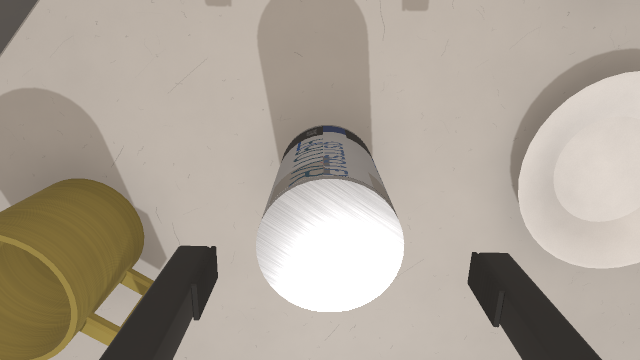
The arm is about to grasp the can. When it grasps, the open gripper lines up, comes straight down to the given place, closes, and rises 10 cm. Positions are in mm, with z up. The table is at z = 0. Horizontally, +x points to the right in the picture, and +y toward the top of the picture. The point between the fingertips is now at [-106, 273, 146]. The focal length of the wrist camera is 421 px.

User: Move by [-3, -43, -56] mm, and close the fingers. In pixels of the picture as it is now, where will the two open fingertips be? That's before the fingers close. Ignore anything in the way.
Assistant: [243, 281] and [421, 285]

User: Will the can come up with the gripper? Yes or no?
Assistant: No

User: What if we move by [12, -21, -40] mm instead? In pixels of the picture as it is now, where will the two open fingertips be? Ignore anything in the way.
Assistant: [265, 258] and [462, 263]
